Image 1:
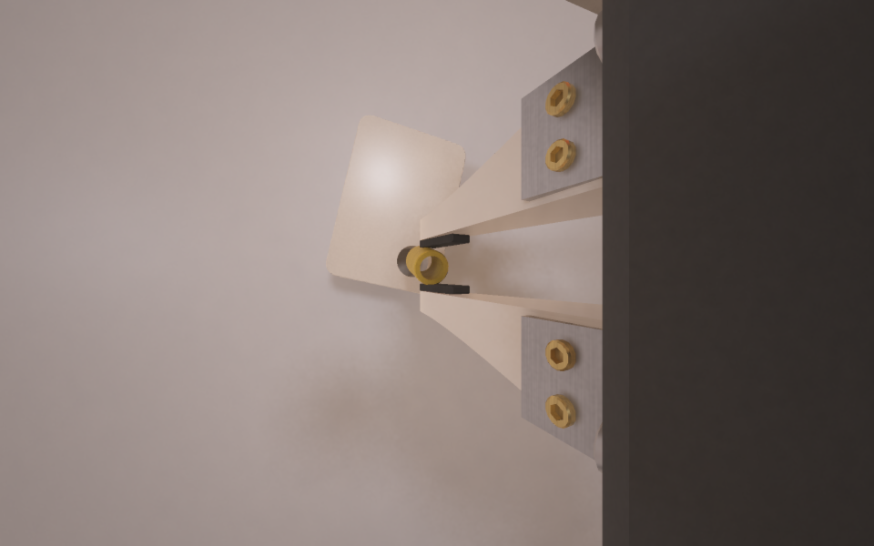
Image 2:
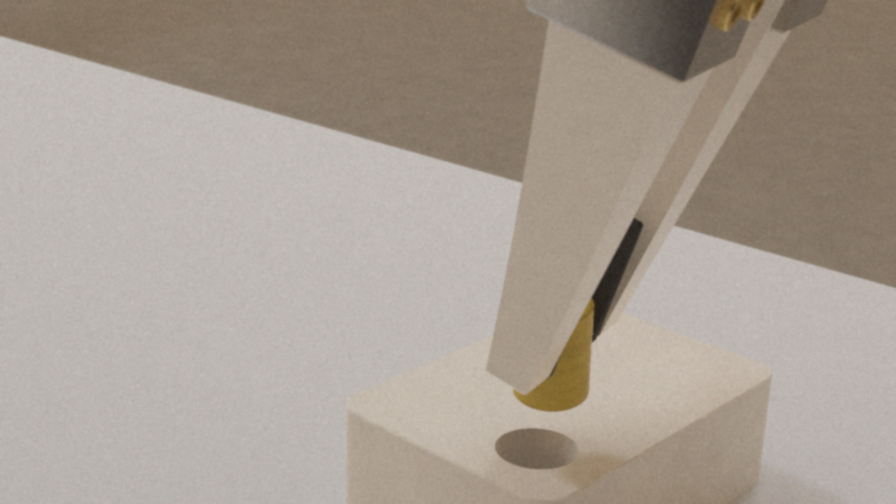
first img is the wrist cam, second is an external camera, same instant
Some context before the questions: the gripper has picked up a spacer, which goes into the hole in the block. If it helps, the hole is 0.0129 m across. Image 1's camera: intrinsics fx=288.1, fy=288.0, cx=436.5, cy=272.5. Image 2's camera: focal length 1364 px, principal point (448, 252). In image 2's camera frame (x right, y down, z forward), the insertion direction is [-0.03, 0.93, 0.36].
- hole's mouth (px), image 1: (412, 261)
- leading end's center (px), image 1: (421, 260)
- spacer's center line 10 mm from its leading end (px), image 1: (427, 265)
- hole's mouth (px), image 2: (536, 448)
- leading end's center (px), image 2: (550, 388)
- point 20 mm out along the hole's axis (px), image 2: (543, 328)
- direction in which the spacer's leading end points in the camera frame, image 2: [0.01, 0.85, 0.52]
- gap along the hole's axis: 10.7 mm
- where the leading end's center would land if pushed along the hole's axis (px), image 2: (546, 451)
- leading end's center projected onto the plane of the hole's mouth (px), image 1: (417, 261)

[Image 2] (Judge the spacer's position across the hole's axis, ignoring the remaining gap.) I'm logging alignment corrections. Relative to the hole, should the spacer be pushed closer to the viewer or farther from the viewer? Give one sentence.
It should be pushed farther from the viewer.

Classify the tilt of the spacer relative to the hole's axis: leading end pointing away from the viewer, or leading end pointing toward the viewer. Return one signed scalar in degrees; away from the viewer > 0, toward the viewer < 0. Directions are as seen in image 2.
11

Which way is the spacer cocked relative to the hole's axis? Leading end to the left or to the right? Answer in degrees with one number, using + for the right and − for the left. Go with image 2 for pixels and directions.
1
